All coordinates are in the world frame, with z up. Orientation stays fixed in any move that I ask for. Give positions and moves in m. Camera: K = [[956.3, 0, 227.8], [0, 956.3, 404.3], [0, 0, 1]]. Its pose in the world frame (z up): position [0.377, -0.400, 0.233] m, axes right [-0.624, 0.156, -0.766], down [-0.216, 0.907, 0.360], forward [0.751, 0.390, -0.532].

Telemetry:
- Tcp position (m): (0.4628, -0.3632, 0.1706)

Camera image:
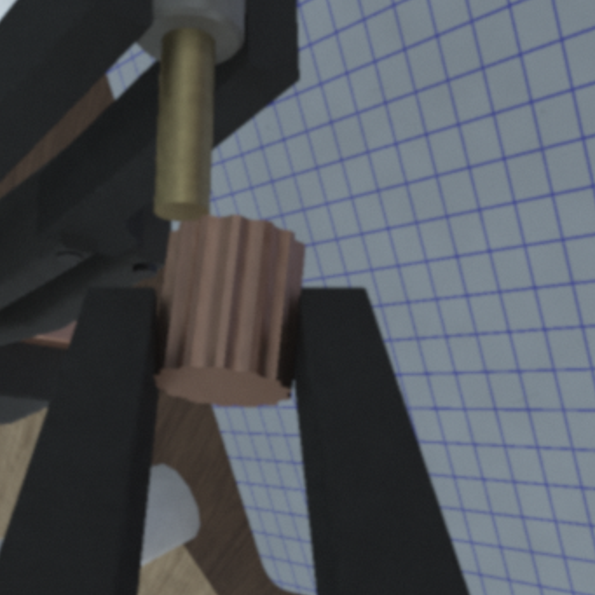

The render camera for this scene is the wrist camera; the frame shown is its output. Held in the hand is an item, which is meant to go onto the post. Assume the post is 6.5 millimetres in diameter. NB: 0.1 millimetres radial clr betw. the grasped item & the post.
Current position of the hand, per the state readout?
(0.4628, -0.3632, 0.1706)
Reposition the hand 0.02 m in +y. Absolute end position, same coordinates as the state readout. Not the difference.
(0.4628, -0.3432, 0.1706)
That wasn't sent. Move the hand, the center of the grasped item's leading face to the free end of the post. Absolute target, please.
(0.4681, -0.3676, 0.1738)
